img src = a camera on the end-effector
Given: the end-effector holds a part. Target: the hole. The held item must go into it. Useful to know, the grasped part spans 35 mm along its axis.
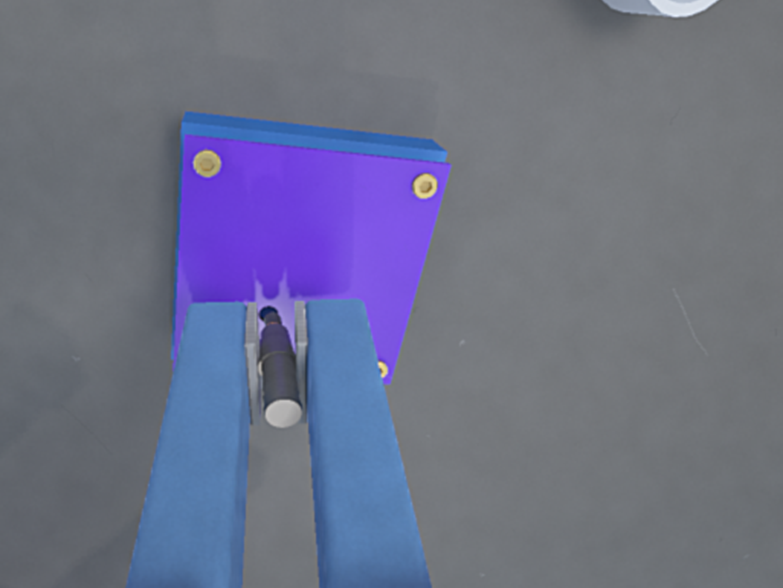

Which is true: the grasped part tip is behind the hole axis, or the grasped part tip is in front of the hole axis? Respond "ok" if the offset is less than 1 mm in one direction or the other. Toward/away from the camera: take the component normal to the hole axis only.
in front
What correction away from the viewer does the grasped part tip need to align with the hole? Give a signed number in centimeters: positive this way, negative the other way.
0.2
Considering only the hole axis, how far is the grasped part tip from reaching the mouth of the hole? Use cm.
0.6 cm
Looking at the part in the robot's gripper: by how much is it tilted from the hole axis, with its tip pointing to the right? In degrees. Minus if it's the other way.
0
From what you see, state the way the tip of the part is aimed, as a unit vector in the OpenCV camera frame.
[-0.08, -0.47, 0.88]
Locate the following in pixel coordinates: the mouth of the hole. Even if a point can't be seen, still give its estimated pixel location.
[268, 314]
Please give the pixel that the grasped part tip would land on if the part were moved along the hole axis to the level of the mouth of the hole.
[271, 307]
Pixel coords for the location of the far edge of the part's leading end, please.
[273, 326]
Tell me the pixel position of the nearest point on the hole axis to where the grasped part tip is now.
[269, 326]
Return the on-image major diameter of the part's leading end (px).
17
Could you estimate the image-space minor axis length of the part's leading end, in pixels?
15
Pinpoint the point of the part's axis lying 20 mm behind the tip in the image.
[278, 367]
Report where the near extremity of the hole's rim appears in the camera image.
[267, 306]
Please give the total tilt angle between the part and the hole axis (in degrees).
0
